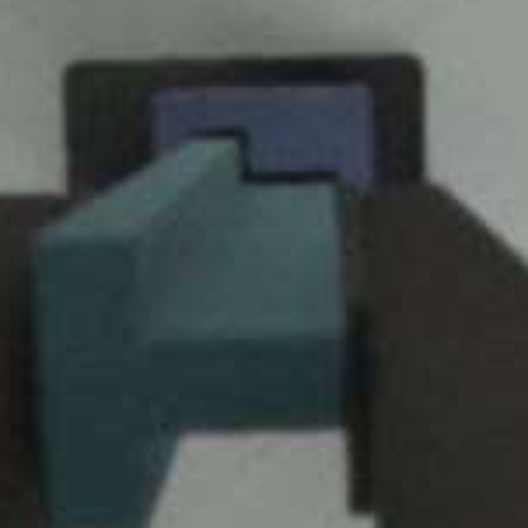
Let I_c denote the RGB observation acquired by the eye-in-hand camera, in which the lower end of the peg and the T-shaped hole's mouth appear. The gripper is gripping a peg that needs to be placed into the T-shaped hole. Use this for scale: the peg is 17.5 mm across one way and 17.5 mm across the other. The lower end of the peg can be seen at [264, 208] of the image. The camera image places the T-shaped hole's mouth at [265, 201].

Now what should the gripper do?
It's lined up and straight, so slide it straight in.
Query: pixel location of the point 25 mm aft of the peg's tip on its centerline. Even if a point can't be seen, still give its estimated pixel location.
[254, 233]
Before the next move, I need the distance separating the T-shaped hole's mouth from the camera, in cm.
18.0 cm
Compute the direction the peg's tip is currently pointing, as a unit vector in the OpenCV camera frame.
[-0.02, -0.08, 1.00]
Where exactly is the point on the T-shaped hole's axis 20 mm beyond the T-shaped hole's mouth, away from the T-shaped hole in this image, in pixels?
[257, 219]
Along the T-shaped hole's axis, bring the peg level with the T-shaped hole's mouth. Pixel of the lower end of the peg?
[267, 201]
